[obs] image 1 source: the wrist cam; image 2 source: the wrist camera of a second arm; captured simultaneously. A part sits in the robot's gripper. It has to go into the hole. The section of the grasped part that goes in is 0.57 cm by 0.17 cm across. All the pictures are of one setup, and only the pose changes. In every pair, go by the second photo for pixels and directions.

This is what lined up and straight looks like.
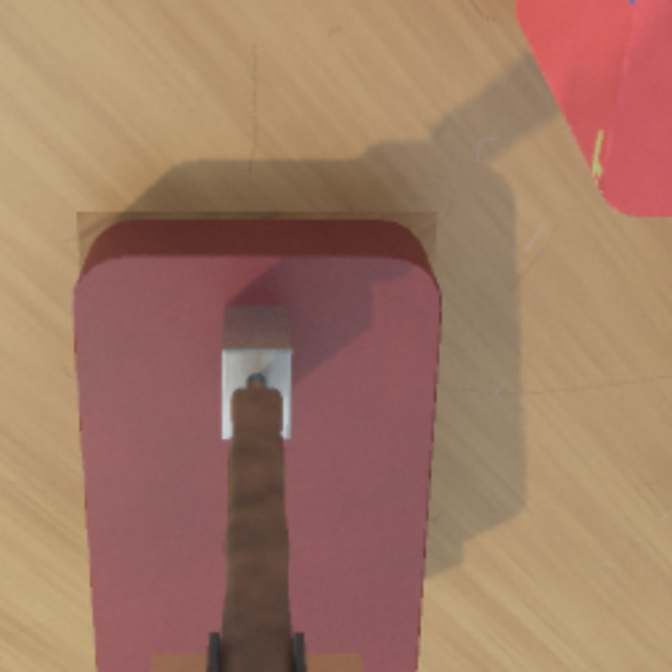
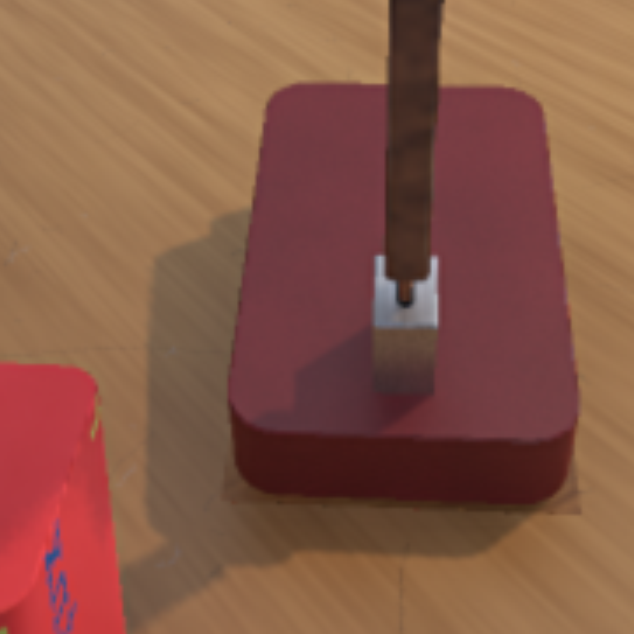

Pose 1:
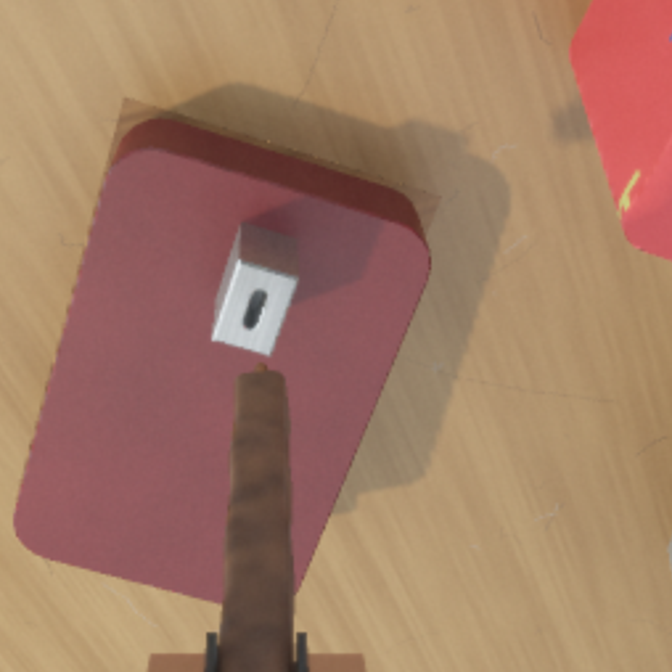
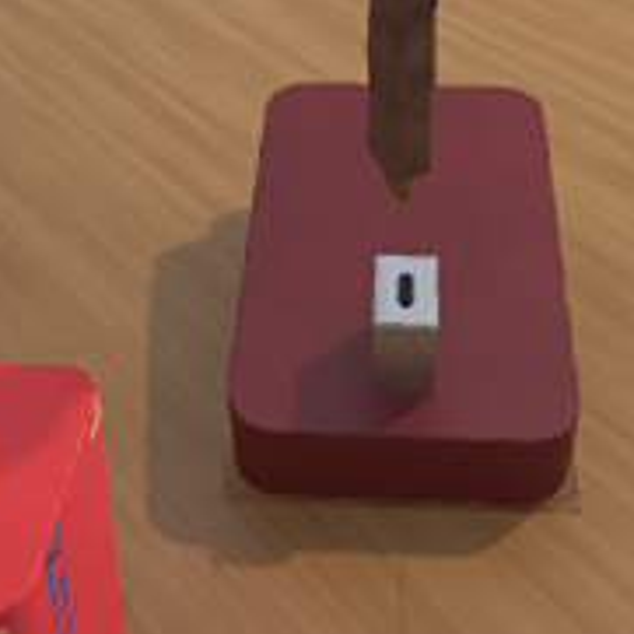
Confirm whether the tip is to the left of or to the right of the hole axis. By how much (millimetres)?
1.5 mm left
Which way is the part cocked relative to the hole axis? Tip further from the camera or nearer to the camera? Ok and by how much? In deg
0°
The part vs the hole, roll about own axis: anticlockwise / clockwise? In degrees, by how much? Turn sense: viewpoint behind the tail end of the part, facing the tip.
24° anticlockwise
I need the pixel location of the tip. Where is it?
(397, 191)
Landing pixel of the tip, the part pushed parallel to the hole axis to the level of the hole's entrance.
(394, 285)
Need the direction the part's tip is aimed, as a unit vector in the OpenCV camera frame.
[0.01, 0.78, 0.62]

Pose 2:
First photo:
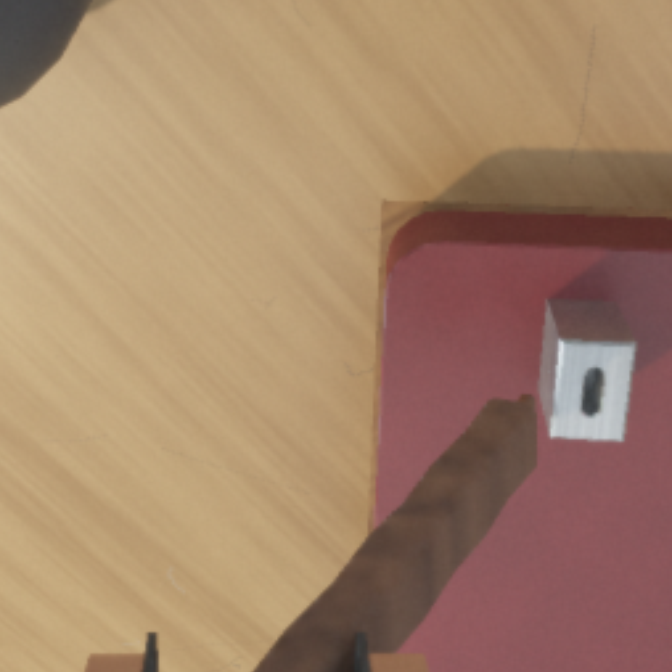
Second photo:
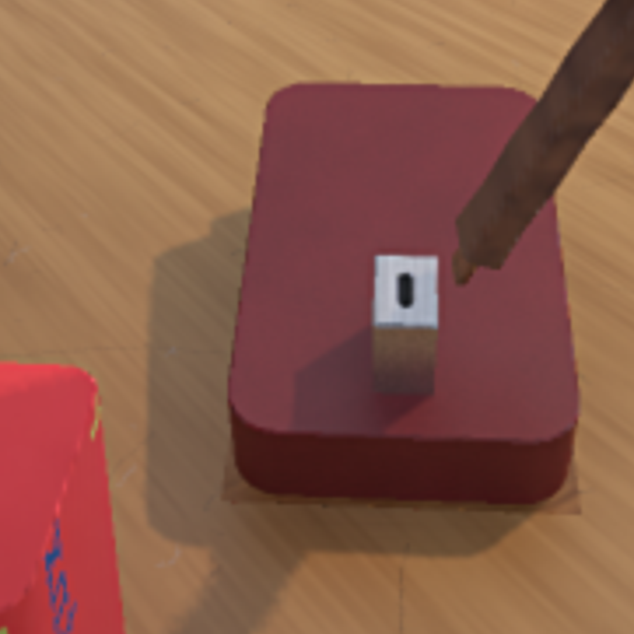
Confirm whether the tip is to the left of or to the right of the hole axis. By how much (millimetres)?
7.0 mm right
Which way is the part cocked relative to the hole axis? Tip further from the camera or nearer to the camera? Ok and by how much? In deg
6° nearer
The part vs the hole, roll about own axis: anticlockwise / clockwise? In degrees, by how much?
5° anticlockwise
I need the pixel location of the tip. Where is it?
(457, 273)
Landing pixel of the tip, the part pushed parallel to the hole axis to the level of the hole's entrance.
(456, 275)
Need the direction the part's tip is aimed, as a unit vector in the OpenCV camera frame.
[-0.40, 0.75, 0.53]

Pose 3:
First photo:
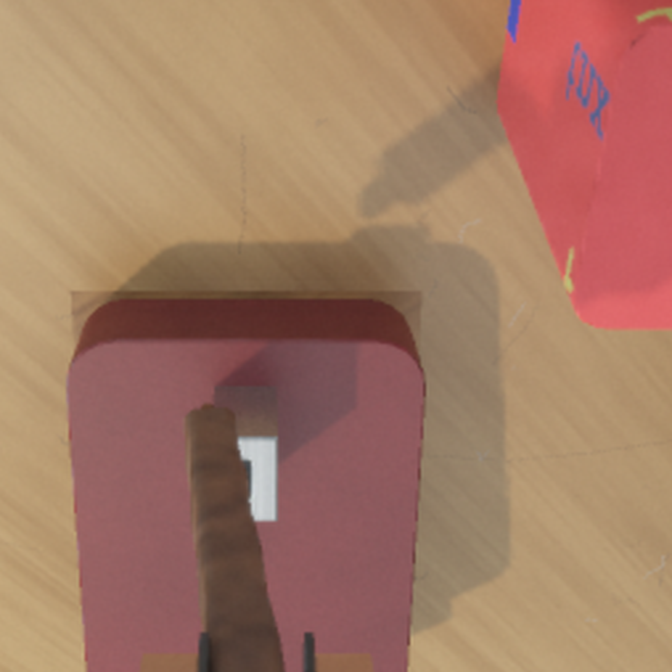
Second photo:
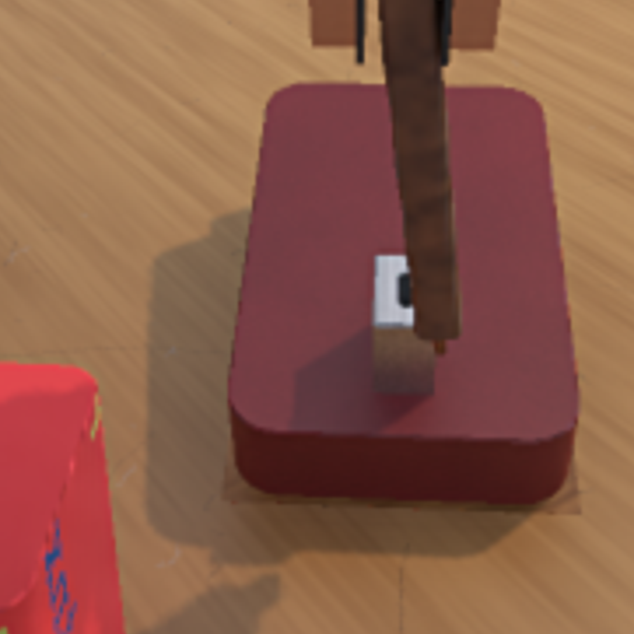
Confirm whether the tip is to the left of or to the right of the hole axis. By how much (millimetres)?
5.1 mm right
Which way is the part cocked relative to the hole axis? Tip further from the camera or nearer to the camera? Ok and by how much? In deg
4° further
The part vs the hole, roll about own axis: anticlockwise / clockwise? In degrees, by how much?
0°
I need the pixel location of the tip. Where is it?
(440, 340)
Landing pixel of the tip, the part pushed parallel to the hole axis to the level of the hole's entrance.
(440, 342)
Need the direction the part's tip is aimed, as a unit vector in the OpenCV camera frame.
[0.11, 0.74, 0.66]

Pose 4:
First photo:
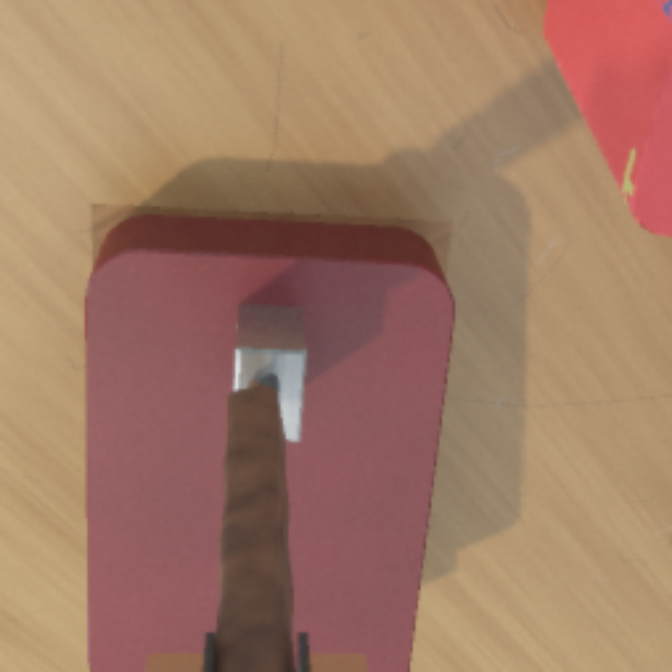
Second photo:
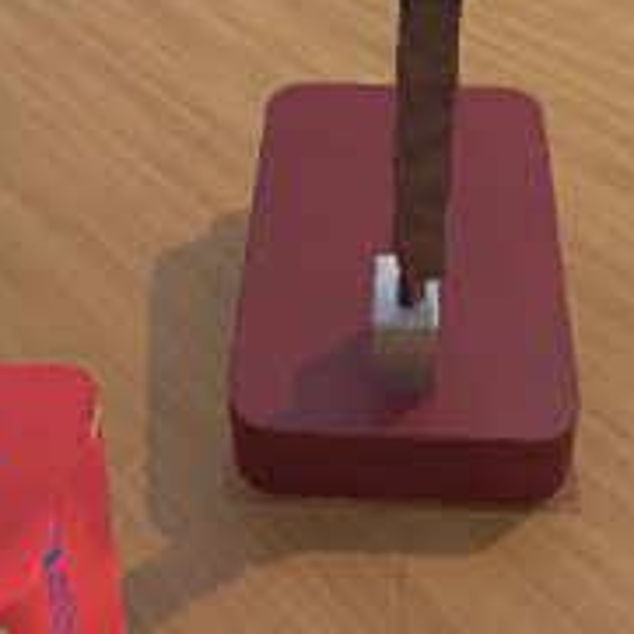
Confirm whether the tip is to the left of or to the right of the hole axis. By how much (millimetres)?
1.5 mm right
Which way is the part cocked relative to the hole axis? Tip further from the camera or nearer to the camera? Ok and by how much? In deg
0°
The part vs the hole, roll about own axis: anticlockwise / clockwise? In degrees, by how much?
13° anticlockwise
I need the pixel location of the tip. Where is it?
(416, 288)
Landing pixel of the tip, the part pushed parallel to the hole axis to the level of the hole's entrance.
(416, 289)
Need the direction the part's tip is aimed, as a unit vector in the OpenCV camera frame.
[0.01, 0.78, 0.62]

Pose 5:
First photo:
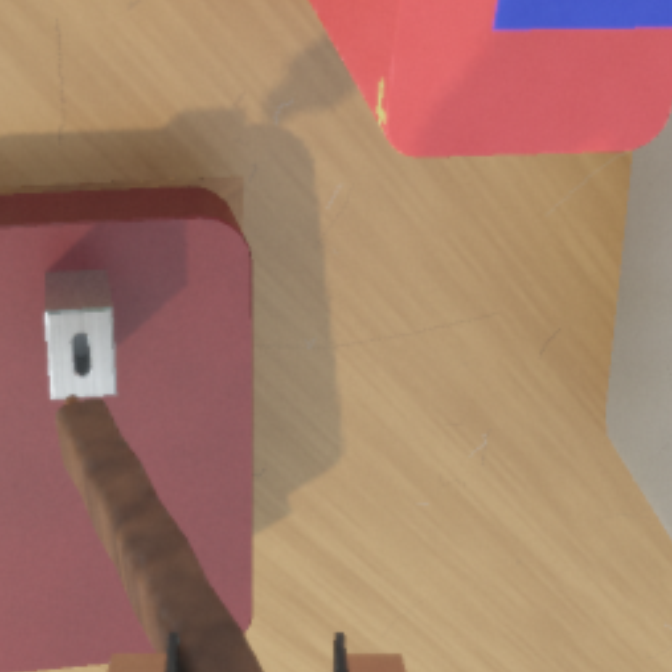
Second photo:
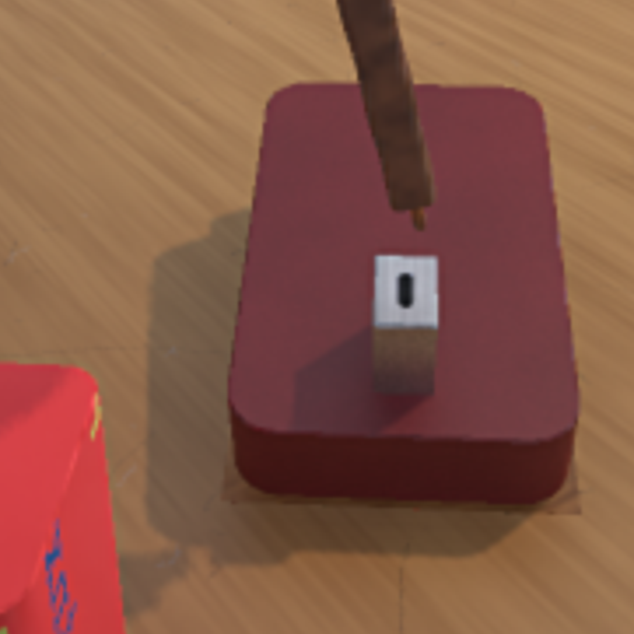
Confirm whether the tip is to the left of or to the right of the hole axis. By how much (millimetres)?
1.5 mm right
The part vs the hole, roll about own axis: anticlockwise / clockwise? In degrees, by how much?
5° anticlockwise
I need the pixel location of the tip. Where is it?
(419, 218)
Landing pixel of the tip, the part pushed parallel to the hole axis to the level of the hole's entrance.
(417, 275)
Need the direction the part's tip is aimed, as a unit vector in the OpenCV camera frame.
[0.21, 0.77, 0.60]
